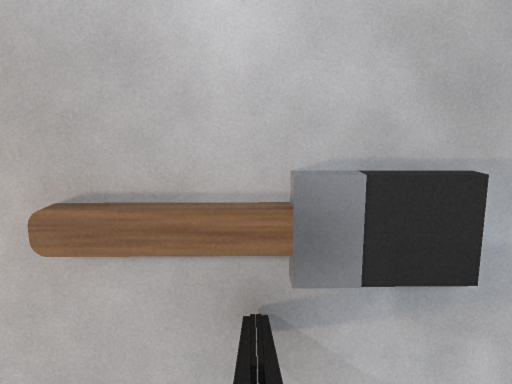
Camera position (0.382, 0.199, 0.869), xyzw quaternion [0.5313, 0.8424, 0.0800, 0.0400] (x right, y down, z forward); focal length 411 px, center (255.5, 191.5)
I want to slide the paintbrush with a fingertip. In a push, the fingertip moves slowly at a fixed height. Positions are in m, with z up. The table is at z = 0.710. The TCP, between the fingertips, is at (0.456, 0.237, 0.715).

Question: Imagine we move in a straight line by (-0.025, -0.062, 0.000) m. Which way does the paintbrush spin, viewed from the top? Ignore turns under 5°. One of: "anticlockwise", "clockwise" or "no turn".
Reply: clockwise

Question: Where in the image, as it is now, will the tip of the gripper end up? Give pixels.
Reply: (137, 206)

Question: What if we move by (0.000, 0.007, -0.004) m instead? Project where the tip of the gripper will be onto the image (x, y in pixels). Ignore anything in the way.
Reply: (271, 328)

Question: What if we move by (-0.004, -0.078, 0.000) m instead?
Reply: (78, 240)
